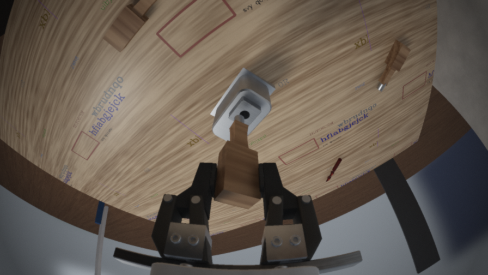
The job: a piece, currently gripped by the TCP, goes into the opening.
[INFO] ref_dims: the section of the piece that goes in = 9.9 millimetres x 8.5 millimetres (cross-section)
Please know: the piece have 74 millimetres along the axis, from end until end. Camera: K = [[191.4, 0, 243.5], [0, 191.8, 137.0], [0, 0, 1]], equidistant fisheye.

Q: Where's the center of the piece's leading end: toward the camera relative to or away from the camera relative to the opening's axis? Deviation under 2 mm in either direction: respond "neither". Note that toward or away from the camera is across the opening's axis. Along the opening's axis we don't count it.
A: Toward
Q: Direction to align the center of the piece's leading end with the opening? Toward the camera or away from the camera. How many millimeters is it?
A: 4.1 mm away
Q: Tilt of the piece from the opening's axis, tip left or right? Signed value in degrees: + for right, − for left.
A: -1
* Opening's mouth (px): (244, 114)
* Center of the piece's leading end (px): (239, 118)
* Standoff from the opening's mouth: 12.0 mm
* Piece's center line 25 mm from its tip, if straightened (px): (237, 138)
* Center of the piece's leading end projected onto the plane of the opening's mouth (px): (239, 110)
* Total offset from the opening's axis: 6.1 mm
